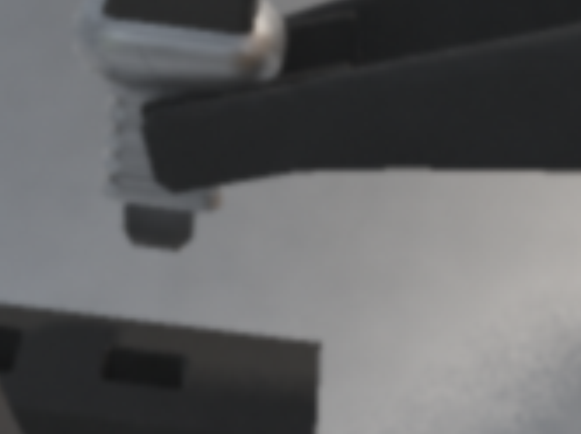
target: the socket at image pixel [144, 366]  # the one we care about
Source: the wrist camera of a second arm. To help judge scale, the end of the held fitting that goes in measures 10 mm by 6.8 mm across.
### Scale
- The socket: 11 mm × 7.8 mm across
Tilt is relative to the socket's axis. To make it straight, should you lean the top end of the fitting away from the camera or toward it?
away
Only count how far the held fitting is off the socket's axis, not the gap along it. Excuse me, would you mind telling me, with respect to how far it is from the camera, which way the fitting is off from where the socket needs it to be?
Too far from the camera
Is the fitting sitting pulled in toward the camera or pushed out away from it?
Pushed out away from the camera, 15.4 mm.
